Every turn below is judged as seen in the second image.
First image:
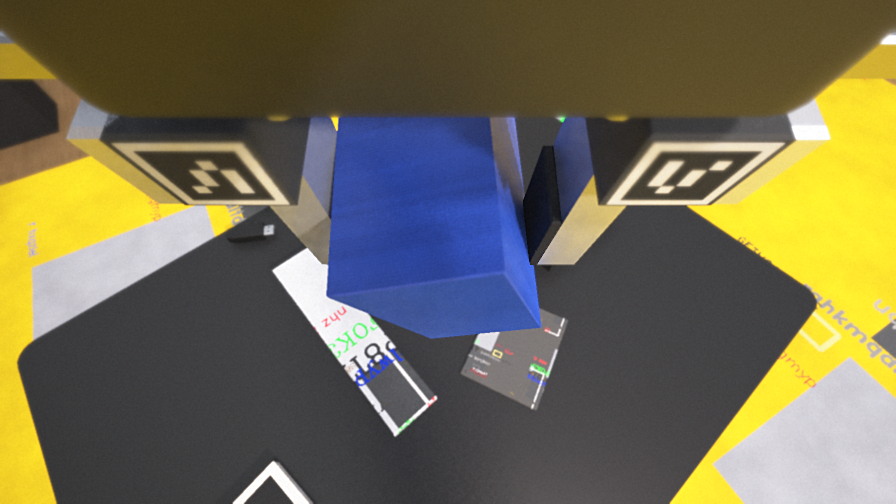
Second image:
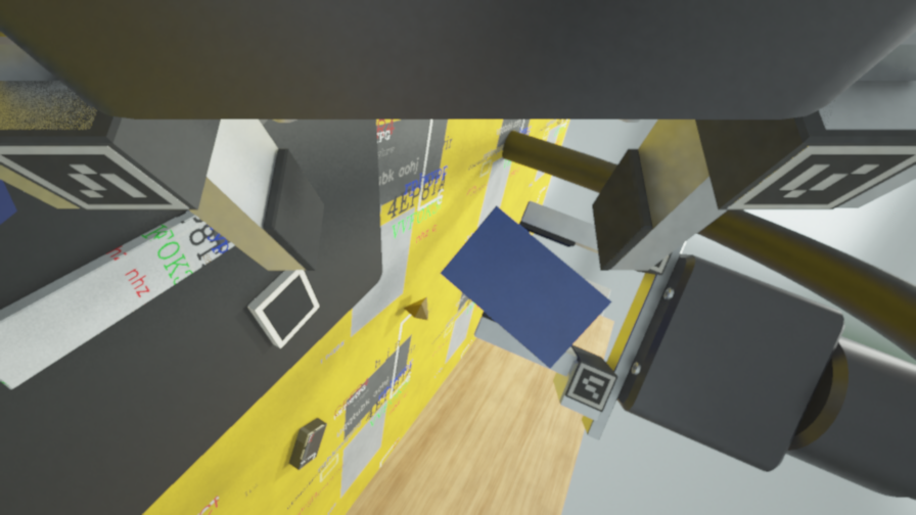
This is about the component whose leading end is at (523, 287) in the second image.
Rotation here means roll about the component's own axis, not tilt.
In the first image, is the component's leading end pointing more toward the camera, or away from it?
Away
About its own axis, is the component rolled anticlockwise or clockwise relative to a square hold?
Clockwise
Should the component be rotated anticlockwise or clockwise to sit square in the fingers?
Anticlockwise
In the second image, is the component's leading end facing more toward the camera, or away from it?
Toward
